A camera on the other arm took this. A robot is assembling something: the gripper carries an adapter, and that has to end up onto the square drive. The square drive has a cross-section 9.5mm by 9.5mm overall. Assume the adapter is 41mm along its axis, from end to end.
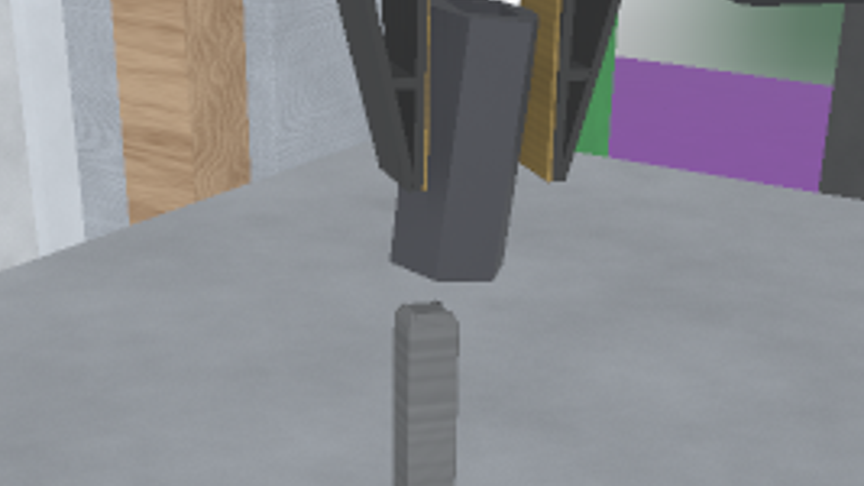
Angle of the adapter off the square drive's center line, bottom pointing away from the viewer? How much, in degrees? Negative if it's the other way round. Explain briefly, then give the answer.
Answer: If it were straight, the adapter would be seen about 73° from end-on
It's seen about 73° from end-on
Its rear end leans 73 - 73 = 0°
Answer: 0
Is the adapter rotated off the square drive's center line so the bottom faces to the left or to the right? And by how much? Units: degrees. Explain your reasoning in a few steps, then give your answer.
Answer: Bottom at (446,264)
30 mm back along its center line: (472,78)
If it were straight, that would be at (450,76)
The difference has a component of 21.4 px to the right
At about 6.29 px/mm, that's 21.4 / 6.29 = 3.4 mm
Its rear end leans asin(3.4 / 30) = 7° that way, so its bottom points to the left
Answer: Left, 7 degrees
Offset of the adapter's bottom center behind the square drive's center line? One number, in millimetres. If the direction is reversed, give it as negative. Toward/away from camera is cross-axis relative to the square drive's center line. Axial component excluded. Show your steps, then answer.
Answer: Bottom at (446,264), square drive at (426,308)
Gap along the axis ≈ 10.5 mm
Pushed straight on, it lands at (445,325)
Its miss has a component of 16.7 px toward the viewer
Scale that way ≈ 1.91 px/mm
Offset = 16.7 / 1.91 = 8.7 mm
Answer: -8.7
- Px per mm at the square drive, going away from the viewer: 1.9
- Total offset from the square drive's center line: 9.4 mm
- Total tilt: 7 degrees
